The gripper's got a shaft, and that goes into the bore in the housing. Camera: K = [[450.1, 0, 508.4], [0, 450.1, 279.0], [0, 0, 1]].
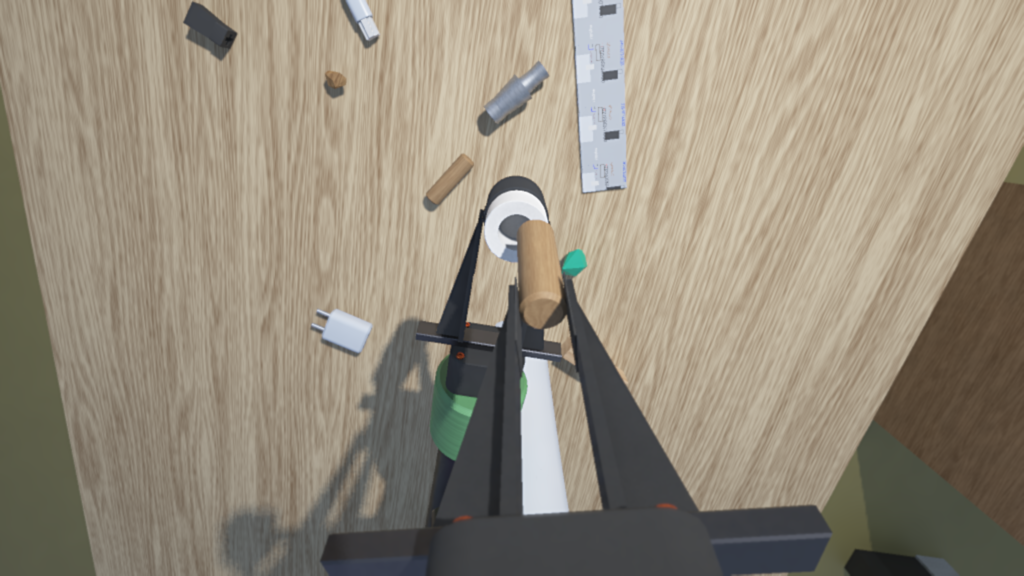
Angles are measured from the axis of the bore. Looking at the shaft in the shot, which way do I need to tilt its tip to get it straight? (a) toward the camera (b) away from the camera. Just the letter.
b
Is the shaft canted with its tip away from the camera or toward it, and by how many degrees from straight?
Tip toward the camera, 11°
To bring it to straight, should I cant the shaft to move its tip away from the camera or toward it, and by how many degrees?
Tip away from the camera, 11°
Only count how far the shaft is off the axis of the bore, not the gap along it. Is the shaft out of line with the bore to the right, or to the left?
right
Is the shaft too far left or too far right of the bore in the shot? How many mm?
Right, 8 mm
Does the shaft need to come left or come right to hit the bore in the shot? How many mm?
Left, 8 mm
